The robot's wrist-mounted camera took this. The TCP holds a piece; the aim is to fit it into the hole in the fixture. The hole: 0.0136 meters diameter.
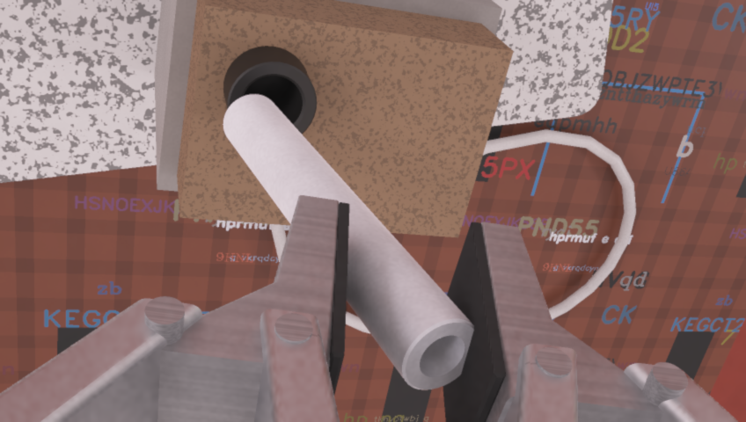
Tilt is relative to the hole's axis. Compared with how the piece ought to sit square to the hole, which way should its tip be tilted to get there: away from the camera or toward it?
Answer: Away from the camera
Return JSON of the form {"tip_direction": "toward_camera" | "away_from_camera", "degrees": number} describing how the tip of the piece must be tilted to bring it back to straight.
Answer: {"tip_direction": "away_from_camera", "degrees": 5}
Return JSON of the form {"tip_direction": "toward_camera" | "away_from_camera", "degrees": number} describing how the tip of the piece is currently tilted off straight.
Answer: {"tip_direction": "toward_camera", "degrees": 5}
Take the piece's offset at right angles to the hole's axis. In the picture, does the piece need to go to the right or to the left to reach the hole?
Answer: It needs to go to the right.
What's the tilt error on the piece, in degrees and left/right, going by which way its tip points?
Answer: 12° left
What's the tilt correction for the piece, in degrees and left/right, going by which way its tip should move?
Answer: 12° right
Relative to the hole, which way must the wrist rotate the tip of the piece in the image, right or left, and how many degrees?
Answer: Right, 12 degrees
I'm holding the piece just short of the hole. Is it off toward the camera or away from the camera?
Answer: It's off toward the camera.
